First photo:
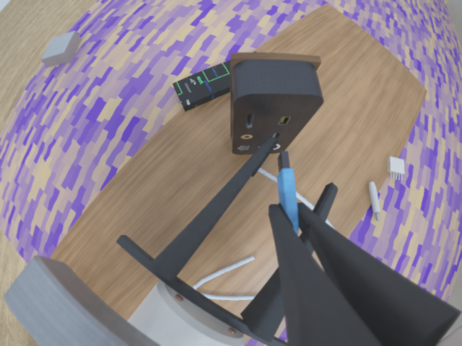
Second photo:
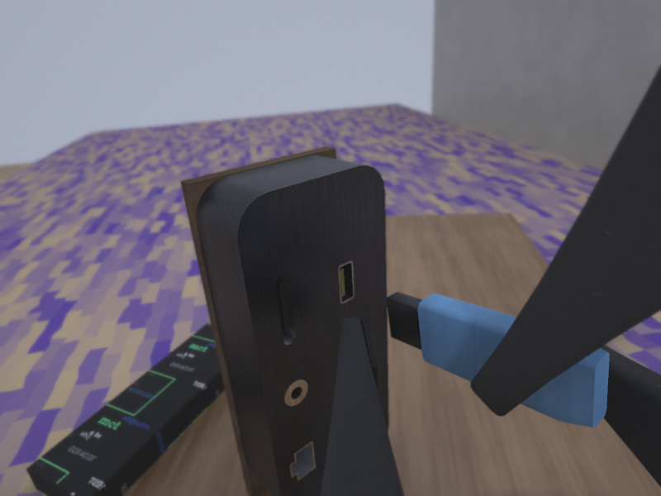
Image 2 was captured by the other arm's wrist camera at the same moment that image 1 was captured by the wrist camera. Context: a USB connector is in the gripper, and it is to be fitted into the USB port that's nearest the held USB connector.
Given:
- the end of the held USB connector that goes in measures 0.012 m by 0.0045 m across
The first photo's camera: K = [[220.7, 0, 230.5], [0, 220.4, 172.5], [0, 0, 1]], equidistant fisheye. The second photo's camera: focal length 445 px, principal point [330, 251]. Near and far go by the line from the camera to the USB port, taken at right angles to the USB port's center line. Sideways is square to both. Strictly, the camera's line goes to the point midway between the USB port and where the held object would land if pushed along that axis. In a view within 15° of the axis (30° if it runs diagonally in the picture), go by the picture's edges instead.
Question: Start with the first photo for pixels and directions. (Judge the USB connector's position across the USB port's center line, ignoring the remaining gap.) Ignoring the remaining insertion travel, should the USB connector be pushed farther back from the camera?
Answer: Yes.
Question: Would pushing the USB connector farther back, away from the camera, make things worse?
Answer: No
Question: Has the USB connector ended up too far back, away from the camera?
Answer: No
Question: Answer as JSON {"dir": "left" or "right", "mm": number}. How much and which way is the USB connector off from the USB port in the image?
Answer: {"dir": "left", "mm": 3.8}
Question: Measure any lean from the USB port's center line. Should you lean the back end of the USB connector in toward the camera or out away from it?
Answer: away
